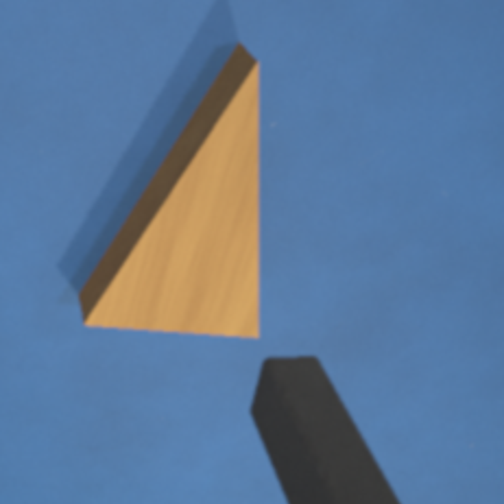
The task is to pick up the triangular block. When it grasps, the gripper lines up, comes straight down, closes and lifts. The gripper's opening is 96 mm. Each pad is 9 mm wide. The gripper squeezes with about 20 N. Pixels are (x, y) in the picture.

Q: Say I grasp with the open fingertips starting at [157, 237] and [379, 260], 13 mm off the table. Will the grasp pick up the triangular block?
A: No.
